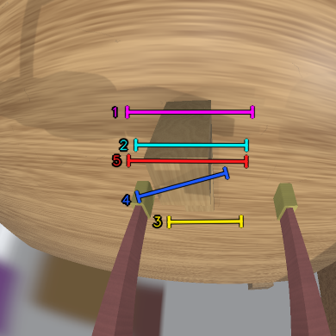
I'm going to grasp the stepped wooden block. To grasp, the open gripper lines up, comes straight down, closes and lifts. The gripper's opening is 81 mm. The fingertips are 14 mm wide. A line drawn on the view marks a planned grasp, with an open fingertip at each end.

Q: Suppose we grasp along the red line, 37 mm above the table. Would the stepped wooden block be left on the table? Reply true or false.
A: false
